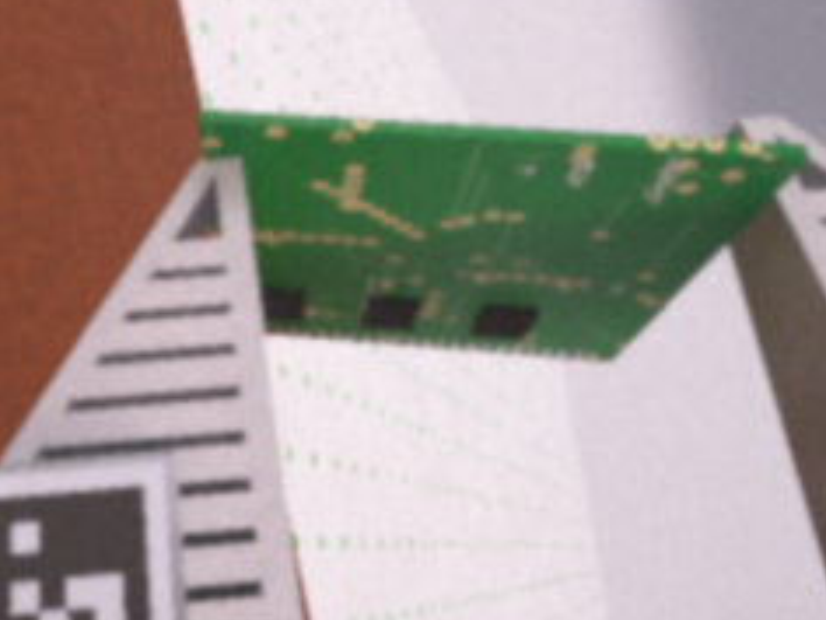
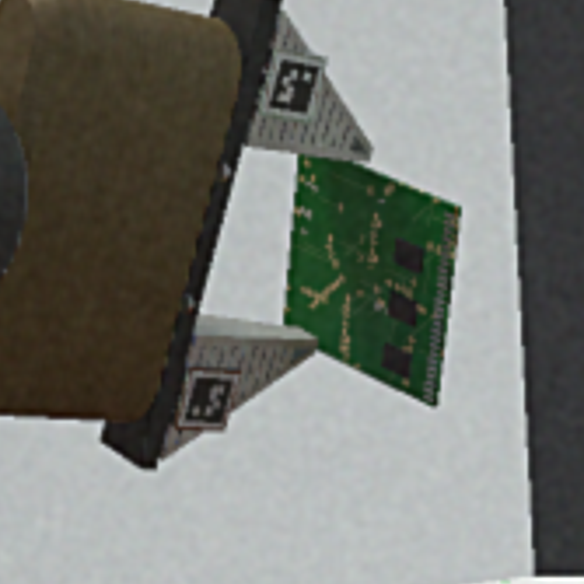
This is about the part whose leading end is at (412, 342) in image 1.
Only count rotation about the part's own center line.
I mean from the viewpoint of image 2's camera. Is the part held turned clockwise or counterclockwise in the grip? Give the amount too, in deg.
10° counterclockwise
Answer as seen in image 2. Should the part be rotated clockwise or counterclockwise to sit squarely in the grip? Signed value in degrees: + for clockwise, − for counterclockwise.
10
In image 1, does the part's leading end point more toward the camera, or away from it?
away
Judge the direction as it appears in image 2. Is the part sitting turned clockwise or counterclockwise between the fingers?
counterclockwise
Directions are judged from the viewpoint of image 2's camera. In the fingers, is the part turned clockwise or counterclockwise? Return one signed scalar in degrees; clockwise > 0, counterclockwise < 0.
-10
